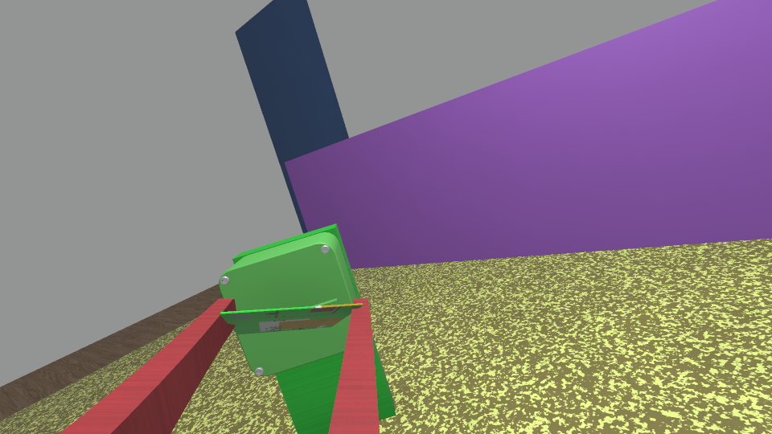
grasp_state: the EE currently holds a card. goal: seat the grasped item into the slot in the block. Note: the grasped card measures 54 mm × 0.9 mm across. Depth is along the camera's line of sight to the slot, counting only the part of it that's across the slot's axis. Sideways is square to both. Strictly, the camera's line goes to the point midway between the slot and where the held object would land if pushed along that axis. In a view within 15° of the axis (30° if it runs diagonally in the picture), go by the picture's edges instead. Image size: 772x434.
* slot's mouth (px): [294, 312]
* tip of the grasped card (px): [286, 330]
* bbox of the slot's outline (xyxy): [253, 298, 335, 326]
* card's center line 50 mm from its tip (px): [290, 319]
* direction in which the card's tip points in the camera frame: [-0.28, 0.37, 0.89]
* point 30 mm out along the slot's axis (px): [285, 333]
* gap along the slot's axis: 11.1 mm
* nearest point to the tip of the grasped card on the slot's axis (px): [291, 319]
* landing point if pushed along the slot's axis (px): [289, 322]
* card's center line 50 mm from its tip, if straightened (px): [265, 376]

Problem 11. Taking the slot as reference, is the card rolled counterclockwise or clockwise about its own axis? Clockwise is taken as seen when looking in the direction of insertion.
clockwise

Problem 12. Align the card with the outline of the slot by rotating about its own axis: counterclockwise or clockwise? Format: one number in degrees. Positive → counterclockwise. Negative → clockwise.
+16.2

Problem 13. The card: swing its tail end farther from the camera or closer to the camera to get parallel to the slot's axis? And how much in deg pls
farther, 31.8°

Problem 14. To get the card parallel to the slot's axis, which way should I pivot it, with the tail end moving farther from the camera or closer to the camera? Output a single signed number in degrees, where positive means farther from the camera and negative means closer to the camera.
+31.8

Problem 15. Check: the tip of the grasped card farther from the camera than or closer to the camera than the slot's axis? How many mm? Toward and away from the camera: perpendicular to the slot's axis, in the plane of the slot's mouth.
farther, 7.2 mm

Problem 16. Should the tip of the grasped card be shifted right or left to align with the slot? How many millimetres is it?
right, 0.7 mm
